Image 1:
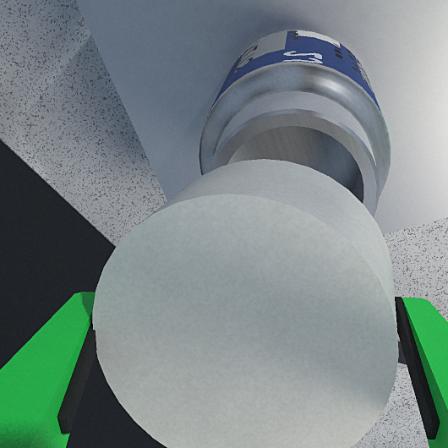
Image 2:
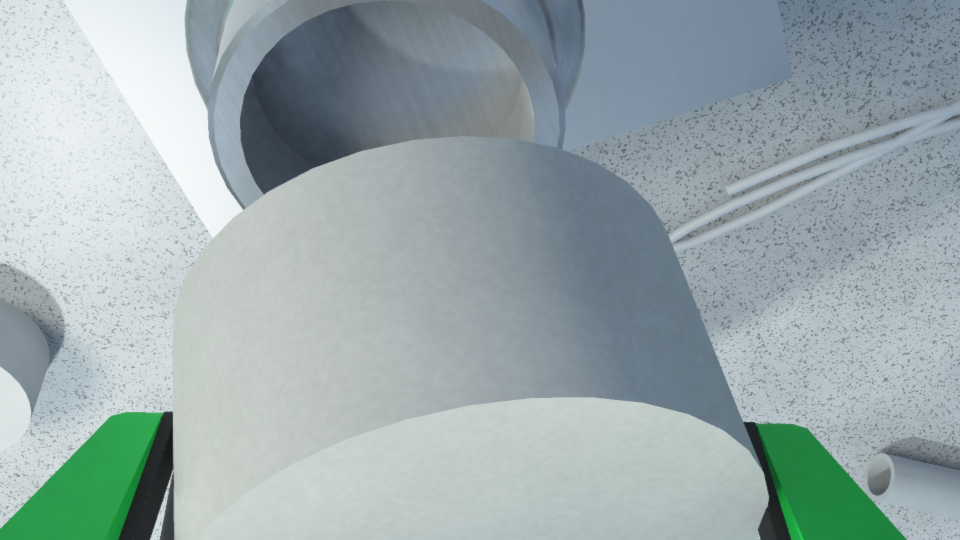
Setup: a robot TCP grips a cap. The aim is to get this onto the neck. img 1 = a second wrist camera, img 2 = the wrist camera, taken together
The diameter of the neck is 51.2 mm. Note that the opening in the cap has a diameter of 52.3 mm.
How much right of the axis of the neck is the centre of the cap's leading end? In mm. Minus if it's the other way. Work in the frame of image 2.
4.6
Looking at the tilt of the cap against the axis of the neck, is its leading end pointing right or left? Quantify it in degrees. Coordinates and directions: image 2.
7 degrees left
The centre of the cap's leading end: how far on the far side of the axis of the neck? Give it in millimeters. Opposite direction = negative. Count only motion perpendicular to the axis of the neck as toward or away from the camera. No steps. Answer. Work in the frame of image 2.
-2.0
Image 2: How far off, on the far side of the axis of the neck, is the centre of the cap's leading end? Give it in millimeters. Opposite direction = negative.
-2.0
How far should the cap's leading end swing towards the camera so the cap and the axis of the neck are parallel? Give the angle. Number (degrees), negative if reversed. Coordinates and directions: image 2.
-10
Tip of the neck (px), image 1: [292, 194]
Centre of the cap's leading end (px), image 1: [267, 279]
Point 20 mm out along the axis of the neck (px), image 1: [290, 225]
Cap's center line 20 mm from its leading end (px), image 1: [250, 318]
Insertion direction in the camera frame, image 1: [0.07, -0.45, 0.89]
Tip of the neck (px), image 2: [388, 136]
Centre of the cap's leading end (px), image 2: [430, 324]
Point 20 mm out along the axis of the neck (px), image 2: [389, 218]
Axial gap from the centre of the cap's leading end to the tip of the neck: 43.4 mm
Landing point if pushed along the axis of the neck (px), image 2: [420, 124]
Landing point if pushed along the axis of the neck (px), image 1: [276, 199]
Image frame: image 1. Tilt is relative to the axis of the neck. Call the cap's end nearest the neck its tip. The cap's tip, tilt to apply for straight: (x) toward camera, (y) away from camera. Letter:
x
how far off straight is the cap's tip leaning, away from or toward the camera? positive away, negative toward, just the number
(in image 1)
+10°
